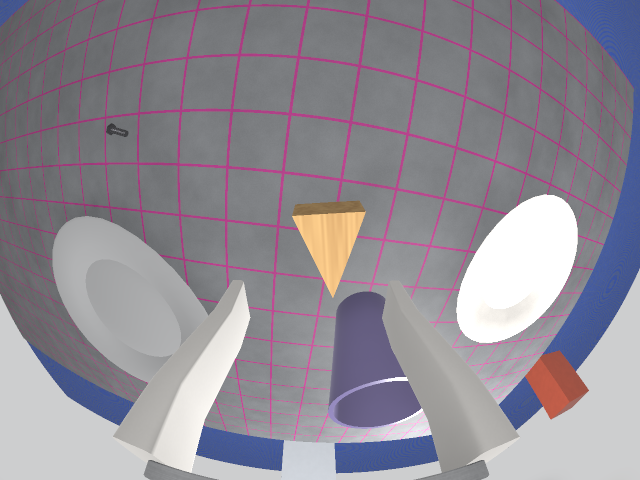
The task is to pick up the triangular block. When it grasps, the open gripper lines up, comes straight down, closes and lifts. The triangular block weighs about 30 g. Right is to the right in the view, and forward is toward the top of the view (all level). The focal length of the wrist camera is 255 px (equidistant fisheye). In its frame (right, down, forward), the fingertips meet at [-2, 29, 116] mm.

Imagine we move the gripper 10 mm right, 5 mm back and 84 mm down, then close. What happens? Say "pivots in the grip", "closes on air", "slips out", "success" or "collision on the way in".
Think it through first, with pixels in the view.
Open fingertips: [286, 238] and [371, 238]
Their height above the table: 12 mm
Way in: clear.
The fingers overlap it by 16 mm from their tips.
Width at the pads: 39 mm
Once gripped, the pads press on it about 20° from head-on.
Weight: about 30 g
Center of mass: [329, 237], 2 mm horizontally from the middle of where it's gripped
The pads can hold that.
Answer: success
